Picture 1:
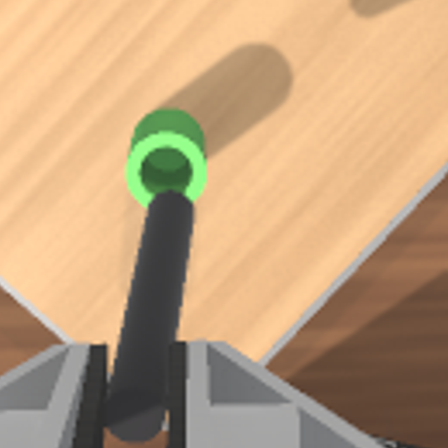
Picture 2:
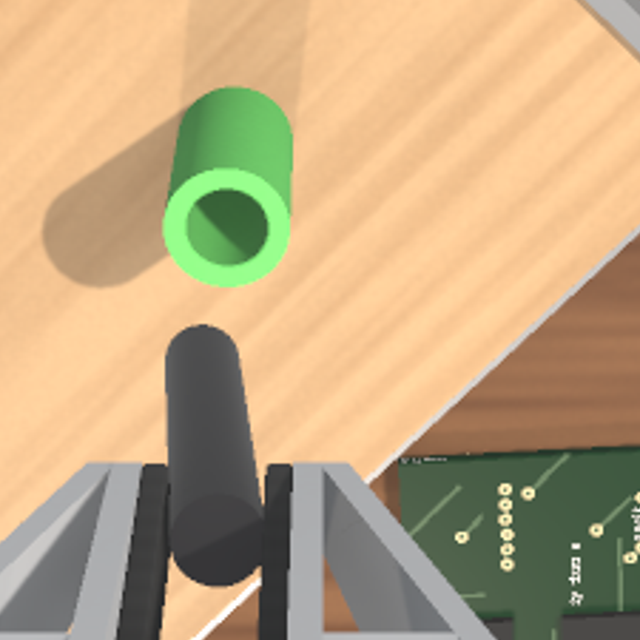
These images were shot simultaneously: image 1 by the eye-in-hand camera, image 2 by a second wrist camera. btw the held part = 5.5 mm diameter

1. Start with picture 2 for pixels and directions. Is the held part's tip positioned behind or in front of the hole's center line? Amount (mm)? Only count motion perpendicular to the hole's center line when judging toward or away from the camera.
Behind, 0.5 mm

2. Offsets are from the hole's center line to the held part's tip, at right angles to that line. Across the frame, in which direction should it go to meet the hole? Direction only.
right

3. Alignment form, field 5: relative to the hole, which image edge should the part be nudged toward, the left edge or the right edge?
Right edge

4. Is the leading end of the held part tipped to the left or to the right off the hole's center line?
Left

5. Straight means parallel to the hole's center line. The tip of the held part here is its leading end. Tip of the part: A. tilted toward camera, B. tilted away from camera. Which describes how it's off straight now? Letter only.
B

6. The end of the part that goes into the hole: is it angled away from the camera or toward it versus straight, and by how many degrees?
Away from the camera, 11°
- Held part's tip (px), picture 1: (171, 212)
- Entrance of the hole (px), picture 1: (166, 172)
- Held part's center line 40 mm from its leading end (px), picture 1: (139, 387)
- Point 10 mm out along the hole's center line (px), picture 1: (165, 188)
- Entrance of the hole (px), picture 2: (226, 228)
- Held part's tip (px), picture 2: (202, 361)
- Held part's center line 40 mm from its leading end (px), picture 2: (216, 515)
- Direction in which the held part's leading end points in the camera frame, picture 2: [-0.07, -0.22, 0.97]
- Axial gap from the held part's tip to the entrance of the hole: 26.1 mm
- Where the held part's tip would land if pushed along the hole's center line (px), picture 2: (215, 233)
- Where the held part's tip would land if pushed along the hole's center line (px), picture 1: (173, 169)

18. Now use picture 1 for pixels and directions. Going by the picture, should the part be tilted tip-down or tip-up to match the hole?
tip-down

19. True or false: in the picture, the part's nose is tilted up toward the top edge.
True

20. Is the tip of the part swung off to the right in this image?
Yes.

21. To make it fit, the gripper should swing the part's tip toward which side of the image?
Left
